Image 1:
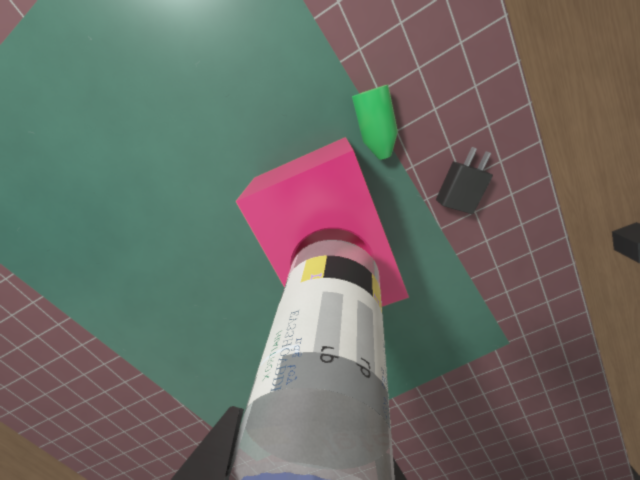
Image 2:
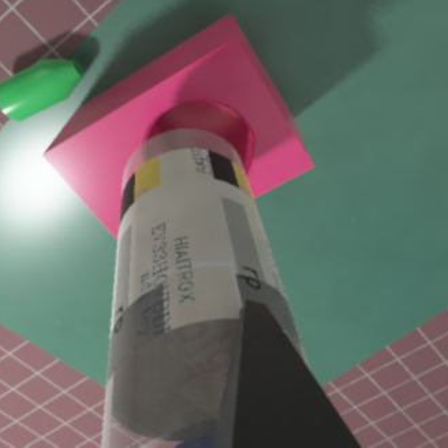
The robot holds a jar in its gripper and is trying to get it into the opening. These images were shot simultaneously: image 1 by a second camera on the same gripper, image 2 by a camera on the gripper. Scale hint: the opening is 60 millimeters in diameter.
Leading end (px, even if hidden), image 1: (334, 275)
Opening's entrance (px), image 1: (332, 266)
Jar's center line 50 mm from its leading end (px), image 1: (327, 333)
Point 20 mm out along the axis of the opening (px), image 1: (333, 280)
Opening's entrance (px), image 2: (200, 153)
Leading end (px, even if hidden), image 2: (184, 178)
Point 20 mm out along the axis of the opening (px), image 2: (198, 171)
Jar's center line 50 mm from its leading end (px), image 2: (193, 254)
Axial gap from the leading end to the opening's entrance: 25.1 mm
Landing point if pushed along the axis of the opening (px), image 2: (187, 154)
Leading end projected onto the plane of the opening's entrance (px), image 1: (333, 258)
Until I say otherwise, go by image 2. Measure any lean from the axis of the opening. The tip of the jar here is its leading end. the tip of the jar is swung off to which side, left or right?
left
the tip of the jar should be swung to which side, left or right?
right
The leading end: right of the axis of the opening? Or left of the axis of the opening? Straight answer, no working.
Left
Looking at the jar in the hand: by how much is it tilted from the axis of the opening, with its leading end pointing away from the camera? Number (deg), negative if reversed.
-4
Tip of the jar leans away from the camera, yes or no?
No
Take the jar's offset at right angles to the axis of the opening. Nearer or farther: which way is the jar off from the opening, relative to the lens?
Farther
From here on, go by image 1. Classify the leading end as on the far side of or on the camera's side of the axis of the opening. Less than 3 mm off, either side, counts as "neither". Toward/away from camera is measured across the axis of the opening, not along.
Camera's side
